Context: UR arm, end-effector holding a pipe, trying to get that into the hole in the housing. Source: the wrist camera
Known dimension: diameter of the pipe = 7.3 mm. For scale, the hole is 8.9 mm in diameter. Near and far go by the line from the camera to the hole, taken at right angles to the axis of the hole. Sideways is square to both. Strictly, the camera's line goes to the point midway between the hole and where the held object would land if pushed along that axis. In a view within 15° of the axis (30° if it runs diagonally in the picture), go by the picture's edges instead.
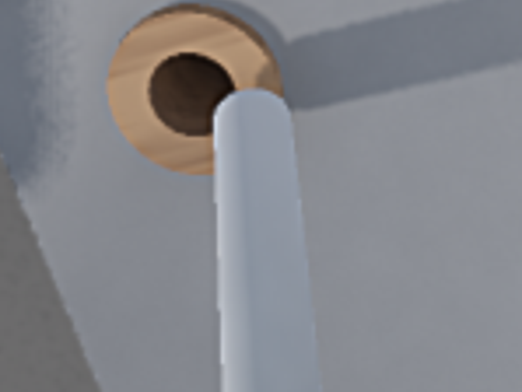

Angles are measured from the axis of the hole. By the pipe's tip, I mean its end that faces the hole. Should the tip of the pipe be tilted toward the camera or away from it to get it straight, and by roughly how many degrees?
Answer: Away from the camera, 4°

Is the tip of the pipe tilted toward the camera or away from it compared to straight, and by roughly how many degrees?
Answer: Toward the camera, 4°

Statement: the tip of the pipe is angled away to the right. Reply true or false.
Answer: false

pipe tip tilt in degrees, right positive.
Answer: -15

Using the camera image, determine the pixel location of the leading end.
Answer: (252, 121)

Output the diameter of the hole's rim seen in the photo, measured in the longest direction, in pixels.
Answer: 92 px

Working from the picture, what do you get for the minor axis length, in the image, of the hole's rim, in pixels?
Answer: 82 px

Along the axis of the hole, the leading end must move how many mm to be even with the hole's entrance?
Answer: 3 mm

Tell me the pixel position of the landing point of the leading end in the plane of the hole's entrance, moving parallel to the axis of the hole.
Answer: (258, 105)

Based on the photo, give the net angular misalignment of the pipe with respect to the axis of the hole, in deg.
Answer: 15°
